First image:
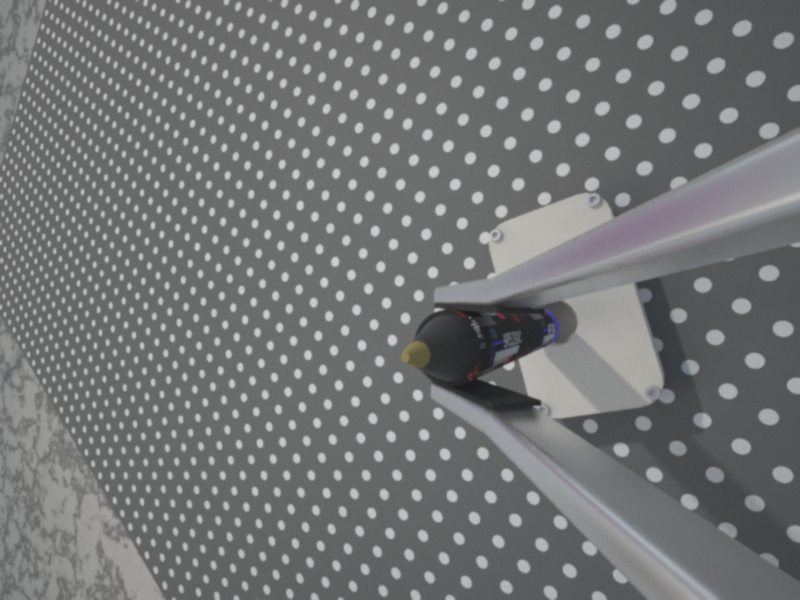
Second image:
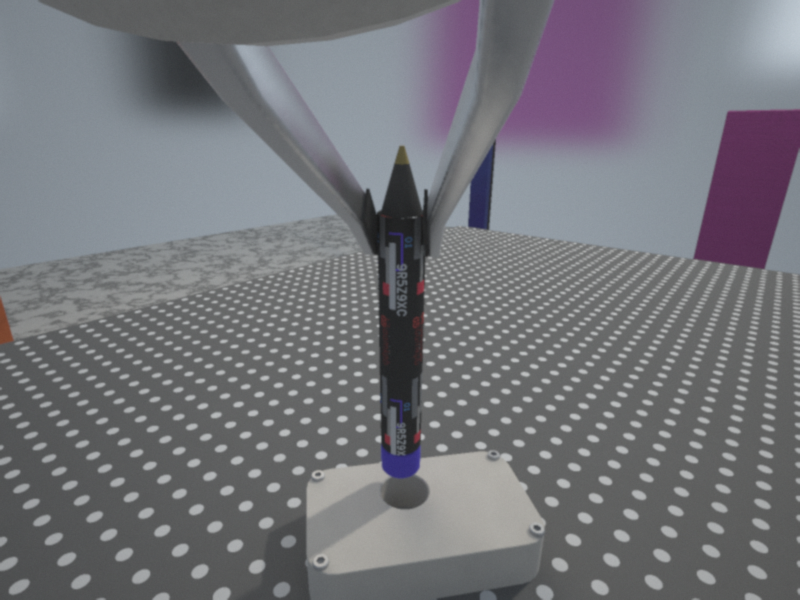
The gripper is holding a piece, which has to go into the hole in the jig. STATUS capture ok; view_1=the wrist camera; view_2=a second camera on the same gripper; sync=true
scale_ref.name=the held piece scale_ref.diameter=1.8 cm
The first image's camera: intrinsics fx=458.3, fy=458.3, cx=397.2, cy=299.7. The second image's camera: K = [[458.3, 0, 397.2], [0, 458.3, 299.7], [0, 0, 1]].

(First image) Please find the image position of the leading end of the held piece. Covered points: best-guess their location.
[539, 327]

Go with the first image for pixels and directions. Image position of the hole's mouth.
[552, 322]

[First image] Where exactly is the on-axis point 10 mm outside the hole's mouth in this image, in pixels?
[547, 323]

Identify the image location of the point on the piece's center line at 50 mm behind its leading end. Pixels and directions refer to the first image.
[514, 333]

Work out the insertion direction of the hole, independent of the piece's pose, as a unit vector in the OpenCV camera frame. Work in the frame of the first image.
[0.51, 0.02, 0.86]

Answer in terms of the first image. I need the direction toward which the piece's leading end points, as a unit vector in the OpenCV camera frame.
[0.45, 0.01, 0.89]

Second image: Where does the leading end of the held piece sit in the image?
[400, 465]

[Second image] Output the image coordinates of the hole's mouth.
[404, 490]

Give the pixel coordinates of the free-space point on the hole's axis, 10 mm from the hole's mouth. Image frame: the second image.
[404, 472]

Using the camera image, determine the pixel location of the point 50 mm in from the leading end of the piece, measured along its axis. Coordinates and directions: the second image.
[401, 373]

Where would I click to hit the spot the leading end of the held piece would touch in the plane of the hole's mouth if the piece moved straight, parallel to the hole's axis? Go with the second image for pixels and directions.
[400, 484]

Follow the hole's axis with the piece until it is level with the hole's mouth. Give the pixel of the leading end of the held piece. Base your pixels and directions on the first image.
[544, 326]

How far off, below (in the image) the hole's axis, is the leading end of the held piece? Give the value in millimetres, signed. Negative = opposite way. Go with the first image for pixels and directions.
2.1

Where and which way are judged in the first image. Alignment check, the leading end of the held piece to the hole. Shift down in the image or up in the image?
up

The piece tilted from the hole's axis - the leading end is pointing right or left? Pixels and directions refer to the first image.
left

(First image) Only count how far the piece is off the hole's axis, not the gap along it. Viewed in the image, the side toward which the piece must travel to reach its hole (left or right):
Right

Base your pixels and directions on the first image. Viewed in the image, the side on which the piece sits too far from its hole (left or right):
Left
